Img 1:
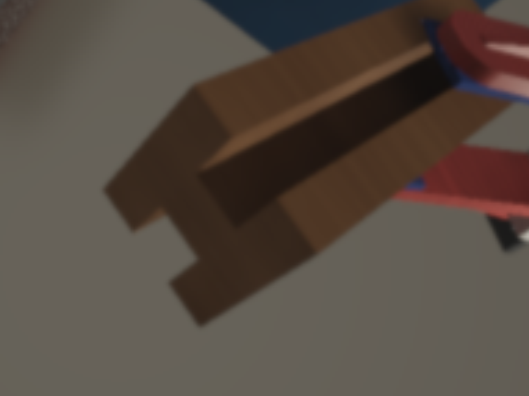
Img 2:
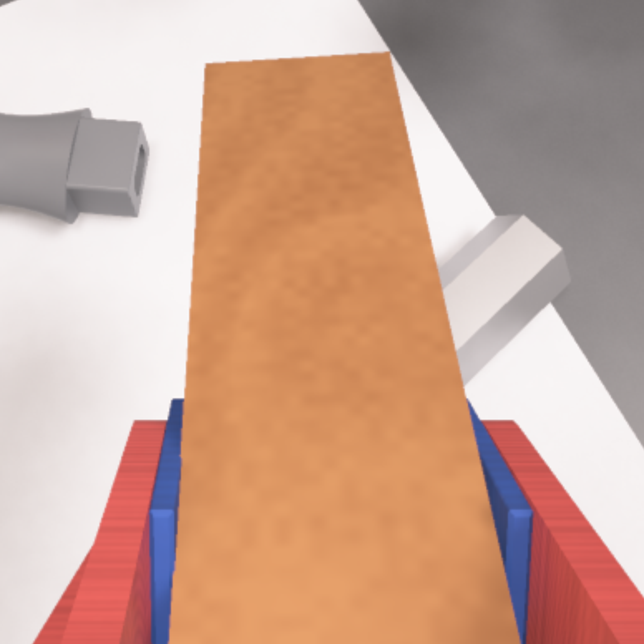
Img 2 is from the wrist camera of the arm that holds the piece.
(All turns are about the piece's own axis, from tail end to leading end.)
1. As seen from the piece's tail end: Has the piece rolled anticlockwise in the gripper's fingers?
Yes
